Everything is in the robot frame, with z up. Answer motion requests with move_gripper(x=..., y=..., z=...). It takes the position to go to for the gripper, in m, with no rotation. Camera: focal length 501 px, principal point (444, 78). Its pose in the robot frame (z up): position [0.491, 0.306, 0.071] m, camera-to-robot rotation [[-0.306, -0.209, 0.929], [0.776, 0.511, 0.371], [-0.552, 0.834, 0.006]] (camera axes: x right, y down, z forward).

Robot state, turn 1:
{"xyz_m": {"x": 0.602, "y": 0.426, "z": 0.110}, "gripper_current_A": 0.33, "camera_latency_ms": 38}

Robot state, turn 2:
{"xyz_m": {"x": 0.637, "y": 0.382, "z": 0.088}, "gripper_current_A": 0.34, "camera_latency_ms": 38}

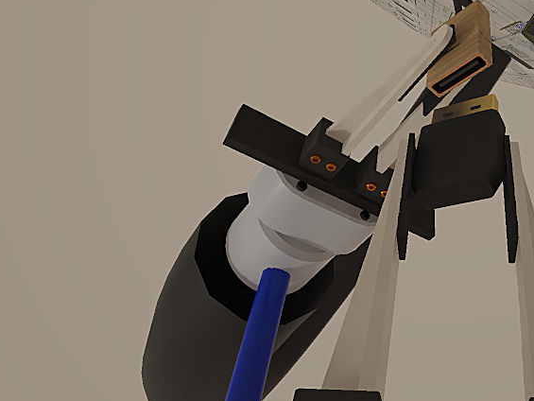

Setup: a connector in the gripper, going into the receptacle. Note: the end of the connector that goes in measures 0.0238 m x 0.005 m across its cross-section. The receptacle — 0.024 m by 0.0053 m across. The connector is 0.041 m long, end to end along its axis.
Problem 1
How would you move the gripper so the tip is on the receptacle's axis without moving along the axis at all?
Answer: move_gripper(x=0.638, y=0.380, z=0.089)
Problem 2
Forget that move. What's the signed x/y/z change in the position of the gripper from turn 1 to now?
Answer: {"x": 0.035, "y": -0.044, "z": -0.022}
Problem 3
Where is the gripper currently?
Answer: {"x": 0.637, "y": 0.382, "z": 0.088}
